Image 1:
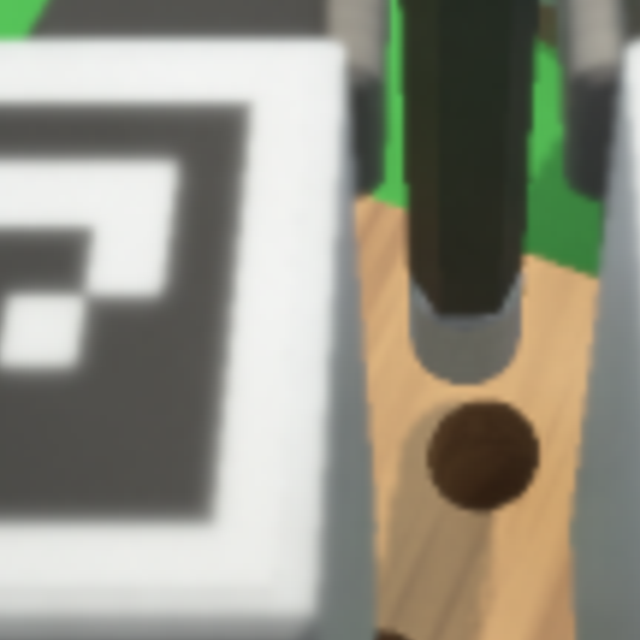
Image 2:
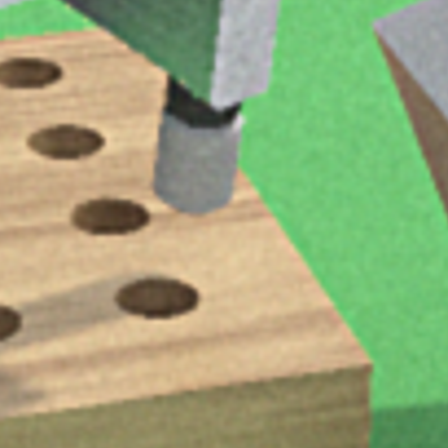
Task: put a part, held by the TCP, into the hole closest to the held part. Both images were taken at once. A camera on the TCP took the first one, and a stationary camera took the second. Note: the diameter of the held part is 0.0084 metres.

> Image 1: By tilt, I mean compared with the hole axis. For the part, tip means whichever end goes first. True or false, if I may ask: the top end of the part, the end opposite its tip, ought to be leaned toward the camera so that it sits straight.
False
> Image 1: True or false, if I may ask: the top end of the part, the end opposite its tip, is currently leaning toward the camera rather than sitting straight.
True
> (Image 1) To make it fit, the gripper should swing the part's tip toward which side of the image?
Right
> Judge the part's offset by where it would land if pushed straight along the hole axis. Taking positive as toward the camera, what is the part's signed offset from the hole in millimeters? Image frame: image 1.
-4.4 mm
